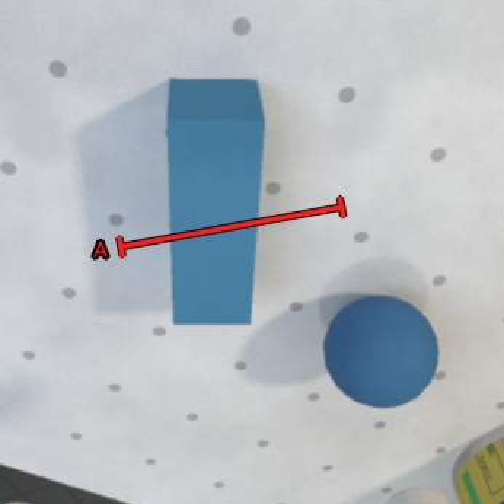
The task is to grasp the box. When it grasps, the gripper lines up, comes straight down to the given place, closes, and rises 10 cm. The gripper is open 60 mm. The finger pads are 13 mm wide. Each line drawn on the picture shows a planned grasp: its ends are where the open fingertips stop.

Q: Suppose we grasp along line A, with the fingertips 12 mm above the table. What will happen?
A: It's held firmly, and lifts cleanly.
